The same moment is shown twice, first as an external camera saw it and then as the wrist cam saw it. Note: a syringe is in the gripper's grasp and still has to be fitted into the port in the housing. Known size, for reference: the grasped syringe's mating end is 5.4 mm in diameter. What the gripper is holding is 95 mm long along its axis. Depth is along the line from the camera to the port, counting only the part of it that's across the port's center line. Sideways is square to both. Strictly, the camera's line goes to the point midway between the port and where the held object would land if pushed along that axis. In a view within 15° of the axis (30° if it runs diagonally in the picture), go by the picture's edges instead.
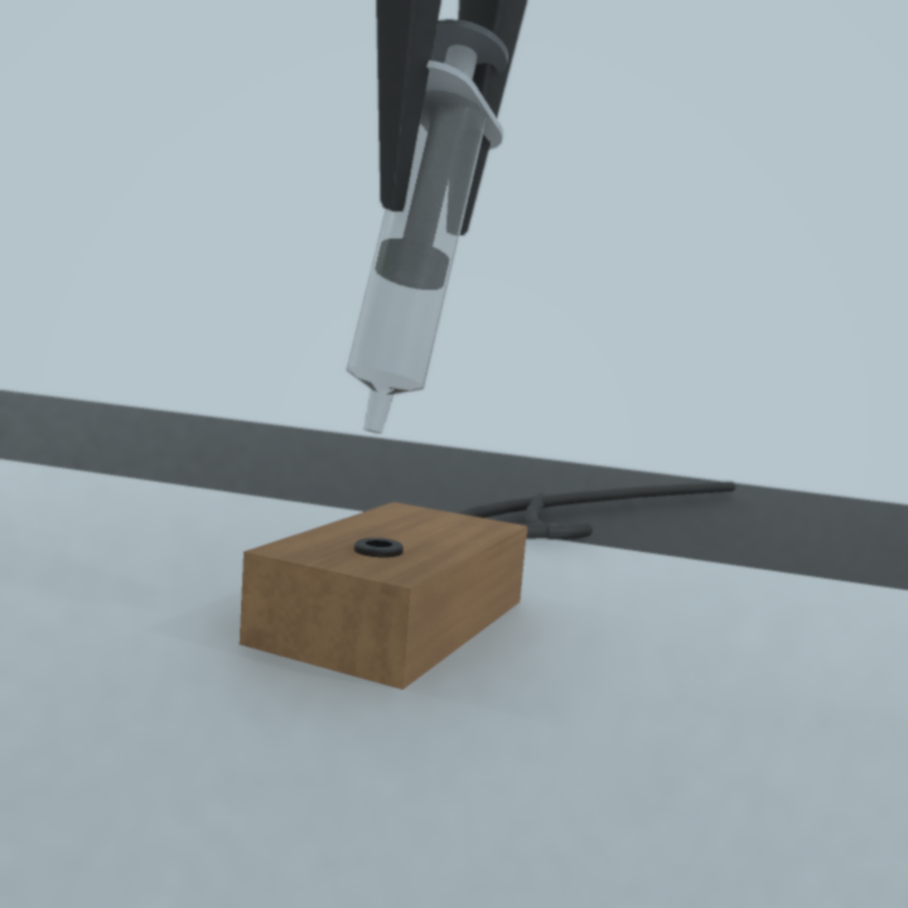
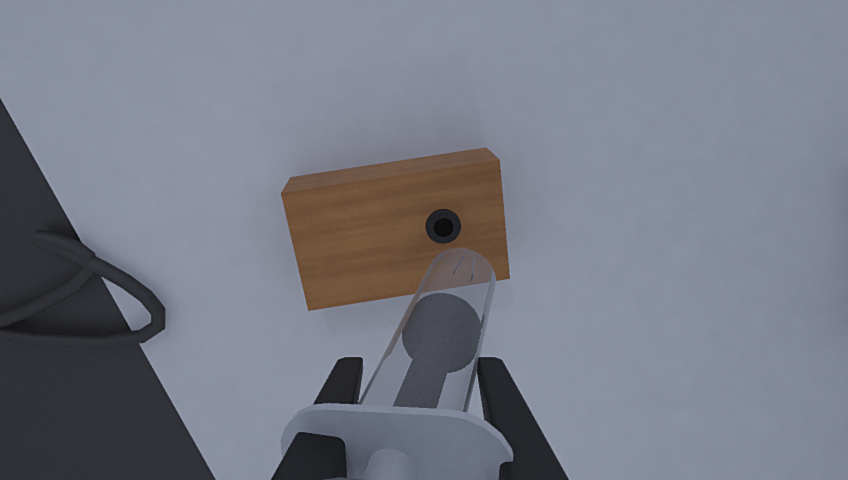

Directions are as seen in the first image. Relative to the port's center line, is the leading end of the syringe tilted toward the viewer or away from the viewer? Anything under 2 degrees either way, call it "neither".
Toward

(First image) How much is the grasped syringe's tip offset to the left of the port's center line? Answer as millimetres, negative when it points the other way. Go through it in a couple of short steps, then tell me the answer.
Leading end at (372, 431), port at (379, 543)
Gap along the axis ≈ 26.6 mm
Pushed straight in, it lands at (365, 545)
Its miss has a component of 14.0 px to the left
Scale that way ≈ 4.31 px/mm
Offset = 14.0 / 4.31 = 3.2 mm
Final answer: 3.2

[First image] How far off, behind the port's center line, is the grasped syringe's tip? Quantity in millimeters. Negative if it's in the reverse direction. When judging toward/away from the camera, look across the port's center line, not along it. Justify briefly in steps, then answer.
The first image: leading end at (372, 431), port at (379, 543)
The second image: leading end at (467, 261), port at (443, 227)
Let g be the gap along the axis, d the offset away from the first image's camera, and s the offset to the right in the first image
s ≈ -3.2 mm
In the first image it looks 25.1 mm out along the axis: 0.97 g + 0.26 d = 25.1
In the second image it looks 2.9 mm across the axis (right is positive): -0.96 d - 0.27 s = 2.9
Solving: g = 26.4 mm, d = -2.1 mm
Final answer: -2.1
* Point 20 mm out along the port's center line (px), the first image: (385, 459)
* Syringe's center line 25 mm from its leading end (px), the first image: (397, 326)
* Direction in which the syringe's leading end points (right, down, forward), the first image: [-0.22, 0.97, -0.12]
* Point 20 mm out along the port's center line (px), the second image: (452, 249)
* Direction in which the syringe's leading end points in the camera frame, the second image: [0.22, -0.35, 0.91]
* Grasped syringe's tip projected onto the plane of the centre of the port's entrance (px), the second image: (454, 231)

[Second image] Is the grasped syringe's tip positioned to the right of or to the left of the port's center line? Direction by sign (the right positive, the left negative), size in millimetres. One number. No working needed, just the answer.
2.9

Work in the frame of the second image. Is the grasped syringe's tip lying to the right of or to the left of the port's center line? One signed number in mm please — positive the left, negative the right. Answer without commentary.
-2.9
